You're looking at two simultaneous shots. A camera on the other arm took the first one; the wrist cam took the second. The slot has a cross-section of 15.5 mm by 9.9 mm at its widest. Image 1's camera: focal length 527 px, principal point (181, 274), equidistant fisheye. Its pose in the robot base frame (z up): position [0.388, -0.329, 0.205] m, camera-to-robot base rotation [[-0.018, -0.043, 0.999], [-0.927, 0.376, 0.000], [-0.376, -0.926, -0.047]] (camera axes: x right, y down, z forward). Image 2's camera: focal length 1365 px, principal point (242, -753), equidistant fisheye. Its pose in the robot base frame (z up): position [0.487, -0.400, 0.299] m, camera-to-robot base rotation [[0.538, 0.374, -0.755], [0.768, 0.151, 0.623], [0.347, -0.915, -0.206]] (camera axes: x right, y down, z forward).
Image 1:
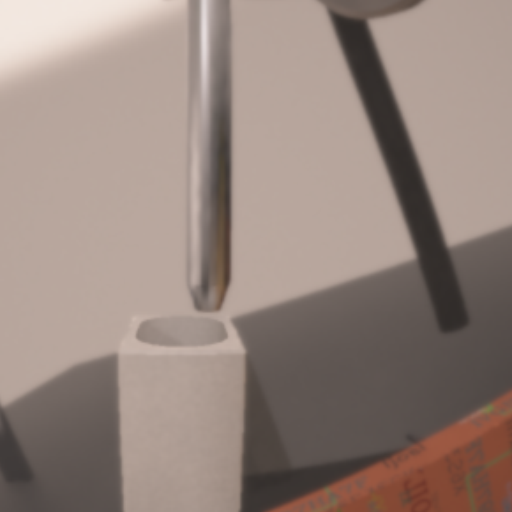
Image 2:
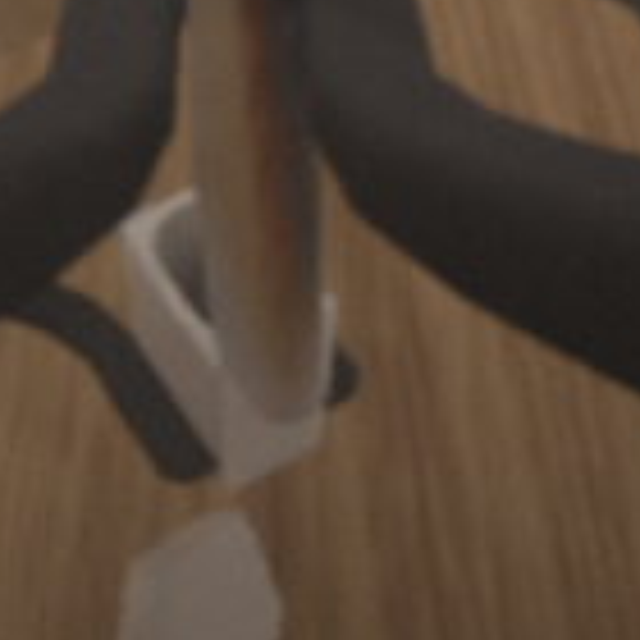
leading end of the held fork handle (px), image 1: (207, 306)
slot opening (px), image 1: (181, 329)
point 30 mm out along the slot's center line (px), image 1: (181, 61)
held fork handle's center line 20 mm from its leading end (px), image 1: (208, 156)
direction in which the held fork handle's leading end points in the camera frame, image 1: [0.00, 0.98, 0.18]
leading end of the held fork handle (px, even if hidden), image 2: (269, 389)
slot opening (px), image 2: (225, 266)
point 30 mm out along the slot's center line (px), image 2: (219, 98)
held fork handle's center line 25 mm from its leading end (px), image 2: (260, 257)
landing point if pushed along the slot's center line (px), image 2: (269, 390)
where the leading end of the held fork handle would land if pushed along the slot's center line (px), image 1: (207, 308)

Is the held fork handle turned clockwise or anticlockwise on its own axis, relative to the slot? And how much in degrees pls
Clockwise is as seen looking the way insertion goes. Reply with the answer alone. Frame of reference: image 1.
1 deg clockwise

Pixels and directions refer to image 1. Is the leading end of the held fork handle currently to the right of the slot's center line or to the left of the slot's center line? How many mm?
3.1 mm right

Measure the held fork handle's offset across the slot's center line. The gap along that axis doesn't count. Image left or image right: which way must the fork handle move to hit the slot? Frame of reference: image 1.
Image left

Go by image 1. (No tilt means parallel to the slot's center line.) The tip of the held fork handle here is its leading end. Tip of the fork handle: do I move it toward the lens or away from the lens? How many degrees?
Toward the lens, 4°

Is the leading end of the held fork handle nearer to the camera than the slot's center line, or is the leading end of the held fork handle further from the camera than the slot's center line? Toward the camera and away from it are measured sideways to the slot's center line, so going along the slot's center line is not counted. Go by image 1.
further

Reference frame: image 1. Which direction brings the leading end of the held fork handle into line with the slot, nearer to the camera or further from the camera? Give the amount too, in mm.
13.0 mm nearer
